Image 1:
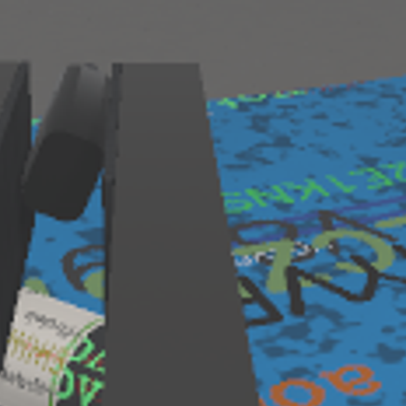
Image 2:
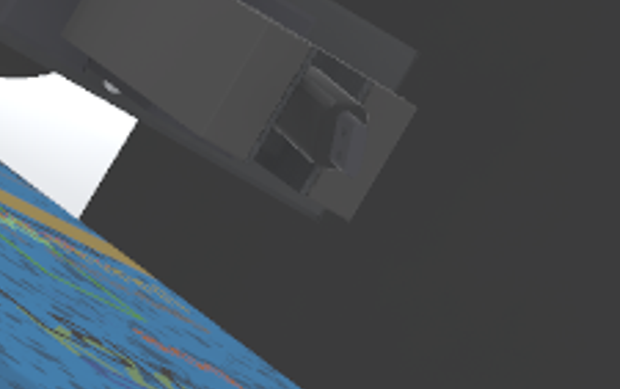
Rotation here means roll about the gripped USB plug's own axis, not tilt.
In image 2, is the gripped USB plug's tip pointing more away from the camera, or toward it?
toward
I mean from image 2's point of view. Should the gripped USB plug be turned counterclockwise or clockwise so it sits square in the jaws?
clockwise
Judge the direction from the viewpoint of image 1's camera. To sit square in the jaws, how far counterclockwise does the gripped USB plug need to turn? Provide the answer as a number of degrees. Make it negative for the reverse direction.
22
